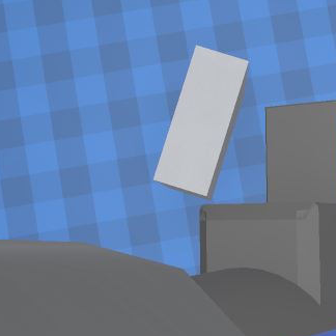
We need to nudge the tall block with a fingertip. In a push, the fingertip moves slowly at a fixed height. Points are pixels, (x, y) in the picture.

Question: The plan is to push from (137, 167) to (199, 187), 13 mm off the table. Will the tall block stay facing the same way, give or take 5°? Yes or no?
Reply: No
